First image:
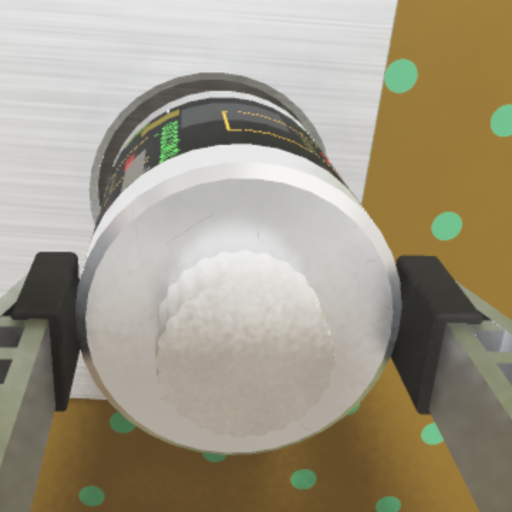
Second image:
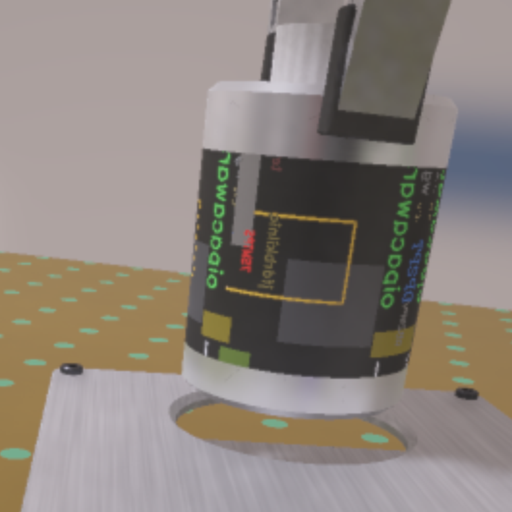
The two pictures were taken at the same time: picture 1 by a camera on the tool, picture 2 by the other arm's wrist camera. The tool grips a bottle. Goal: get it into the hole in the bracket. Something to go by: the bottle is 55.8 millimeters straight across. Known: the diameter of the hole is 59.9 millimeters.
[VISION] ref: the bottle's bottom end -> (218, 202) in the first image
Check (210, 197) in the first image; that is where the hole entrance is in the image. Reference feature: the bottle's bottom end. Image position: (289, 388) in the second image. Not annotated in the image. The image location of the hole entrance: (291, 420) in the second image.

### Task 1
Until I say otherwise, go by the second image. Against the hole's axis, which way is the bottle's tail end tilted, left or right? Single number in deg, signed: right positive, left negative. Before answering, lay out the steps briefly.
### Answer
Leading end at (289, 388)
50 mm back along its center line: (318, 181)
If it were straight, that would be at (319, 181)
The difference has a component of 0.2 px left
At about 4.32 px/mm, that's 0.2 / 4.32 = 0.0 mm
Its tail end leans asin(0.0 / 50) = 0° that way
Answer: 0
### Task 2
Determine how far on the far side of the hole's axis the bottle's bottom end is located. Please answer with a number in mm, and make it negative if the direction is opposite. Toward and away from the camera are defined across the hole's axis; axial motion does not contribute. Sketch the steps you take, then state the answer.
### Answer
The second image: leading end at (289, 388), hole at (291, 420)
The first image: leading end at (218, 202), hole at (210, 197)
Let g be the gap along the axis, d the offset away from the second image's camera, and s the offset to the right in the second image
s ≈ -1.7 mm
In the second image it looks 8.1 mm out along the axis: 0.96 g + 0.29 d = 8.1
In the first image it looks 1.6 mm across the axis (right is positive): 0.91 d - 0.42 s = 1.6
Solving: g = 8.1 mm, d = 1.0 mm
Answer: 1.0
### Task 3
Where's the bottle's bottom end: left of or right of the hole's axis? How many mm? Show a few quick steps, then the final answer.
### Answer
Leading end at (289, 388), hole at (291, 420)
Gap along the axis ≈ 8.2 mm
Pushed straight in, it lands at (284, 418)
Its miss has a component of 6.5 px left
Scale that way ≈ 3.89 px/mm
Offset = 6.5 / 3.89 = 1.7 mm
Answer: 1.7 mm left
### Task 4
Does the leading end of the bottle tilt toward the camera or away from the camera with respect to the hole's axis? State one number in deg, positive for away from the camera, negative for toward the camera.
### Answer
0
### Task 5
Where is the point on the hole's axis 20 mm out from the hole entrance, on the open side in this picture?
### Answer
(302, 344)
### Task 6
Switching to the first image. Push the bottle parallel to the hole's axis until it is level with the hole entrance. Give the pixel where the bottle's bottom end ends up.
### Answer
(216, 192)
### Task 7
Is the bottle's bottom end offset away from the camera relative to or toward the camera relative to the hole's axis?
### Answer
Toward
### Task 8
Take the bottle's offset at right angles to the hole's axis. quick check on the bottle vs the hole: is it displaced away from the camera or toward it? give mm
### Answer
toward the camera, 1.0 mm
